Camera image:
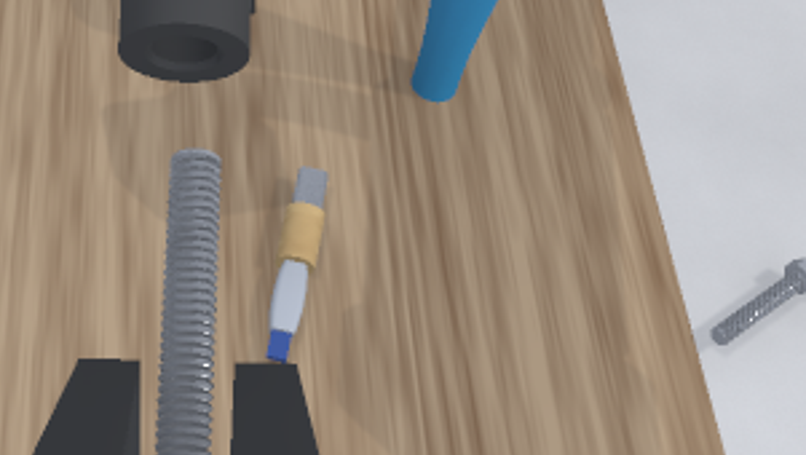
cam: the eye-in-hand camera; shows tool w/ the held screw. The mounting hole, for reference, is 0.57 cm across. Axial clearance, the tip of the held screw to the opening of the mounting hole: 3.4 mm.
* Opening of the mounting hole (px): (184, 54)
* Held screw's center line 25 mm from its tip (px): (184, 414)
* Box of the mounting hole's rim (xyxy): [151, 39, 216, 68]
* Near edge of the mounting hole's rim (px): (184, 39)
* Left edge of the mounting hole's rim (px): (150, 52)
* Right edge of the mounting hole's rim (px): (217, 55)
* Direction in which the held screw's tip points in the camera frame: [0.02, -0.88, 0.47]
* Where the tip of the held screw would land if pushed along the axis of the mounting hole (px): (197, 126)
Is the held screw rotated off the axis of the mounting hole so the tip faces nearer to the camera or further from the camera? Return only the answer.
Further
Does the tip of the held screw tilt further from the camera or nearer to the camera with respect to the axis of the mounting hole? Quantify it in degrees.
Further, 5°
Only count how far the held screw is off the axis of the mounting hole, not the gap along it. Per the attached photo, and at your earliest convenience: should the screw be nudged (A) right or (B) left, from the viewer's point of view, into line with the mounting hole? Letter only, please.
B
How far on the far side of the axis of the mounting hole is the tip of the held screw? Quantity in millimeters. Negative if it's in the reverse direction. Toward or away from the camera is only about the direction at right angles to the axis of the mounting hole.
+15.3
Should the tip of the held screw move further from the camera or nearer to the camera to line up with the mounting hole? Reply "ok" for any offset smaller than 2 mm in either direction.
Nearer
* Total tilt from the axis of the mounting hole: 5°
